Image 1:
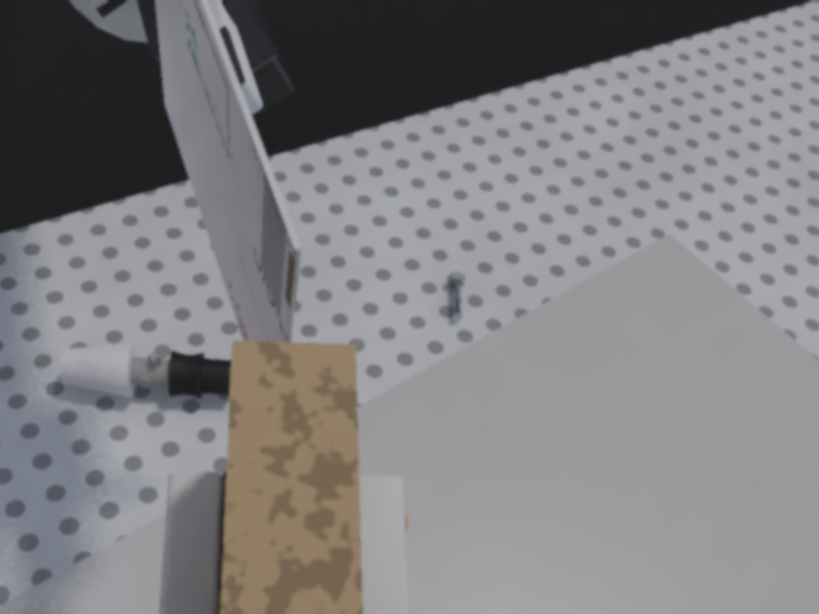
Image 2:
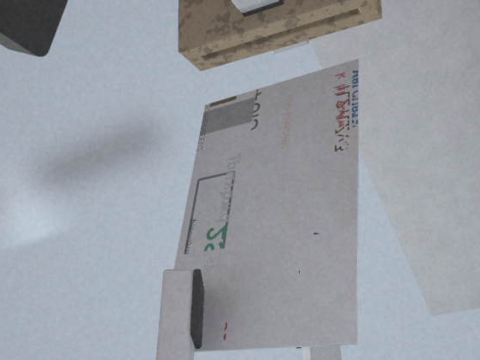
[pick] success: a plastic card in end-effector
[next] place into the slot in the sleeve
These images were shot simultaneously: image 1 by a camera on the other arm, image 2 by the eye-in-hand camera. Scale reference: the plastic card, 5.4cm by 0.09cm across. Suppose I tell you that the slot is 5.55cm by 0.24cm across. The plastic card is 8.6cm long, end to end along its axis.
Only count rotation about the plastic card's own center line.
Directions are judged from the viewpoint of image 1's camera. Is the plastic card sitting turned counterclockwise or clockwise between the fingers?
Clockwise
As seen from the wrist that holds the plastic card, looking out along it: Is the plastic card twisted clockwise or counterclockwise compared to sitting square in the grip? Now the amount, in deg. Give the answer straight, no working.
Counterclockwise, 30°
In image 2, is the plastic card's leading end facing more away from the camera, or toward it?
Away
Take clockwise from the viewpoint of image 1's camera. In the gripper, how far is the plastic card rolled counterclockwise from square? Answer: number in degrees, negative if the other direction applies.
-30
